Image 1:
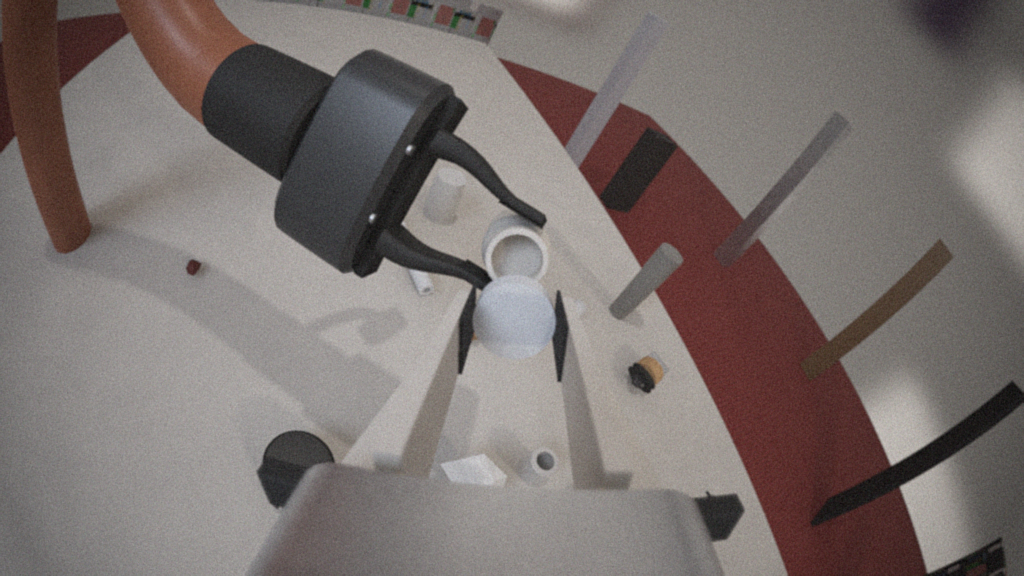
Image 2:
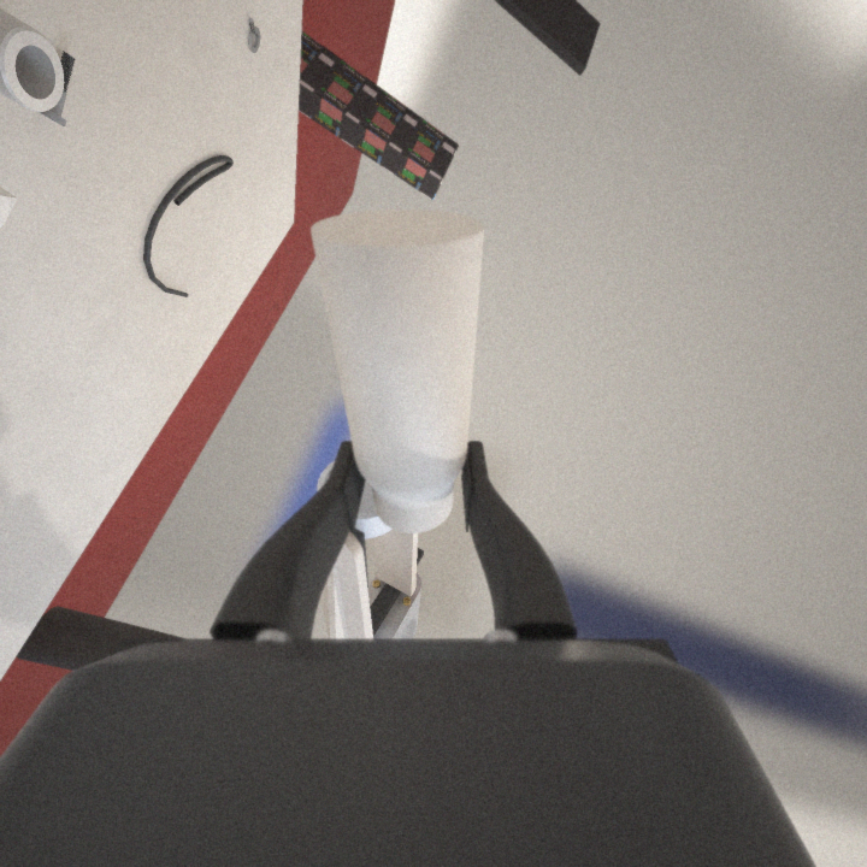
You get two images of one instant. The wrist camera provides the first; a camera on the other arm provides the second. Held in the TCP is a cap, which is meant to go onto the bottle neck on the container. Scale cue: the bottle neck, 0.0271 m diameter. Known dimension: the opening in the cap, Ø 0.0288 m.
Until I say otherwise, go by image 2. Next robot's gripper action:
Tilt the cap's tail end 4 degrees to the right, pivoting on its leading end. Shift the cap 17.0 mm to the right and 14.3 mm toward the viewer. Then slide it straight on.
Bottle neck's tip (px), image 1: [517, 260]
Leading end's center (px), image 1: [514, 311]
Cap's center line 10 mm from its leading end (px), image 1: [514, 321]
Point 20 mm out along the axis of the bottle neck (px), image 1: [518, 270]
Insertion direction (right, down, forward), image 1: [-0.01, -0.26, 0.97]
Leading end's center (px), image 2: [363, 481]
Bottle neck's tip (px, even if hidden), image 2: [414, 500]
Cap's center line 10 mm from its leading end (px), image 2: [364, 499]
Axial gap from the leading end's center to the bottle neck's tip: 2.1 mm
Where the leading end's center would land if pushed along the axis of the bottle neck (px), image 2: [362, 477]
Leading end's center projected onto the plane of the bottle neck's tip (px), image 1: [514, 310]
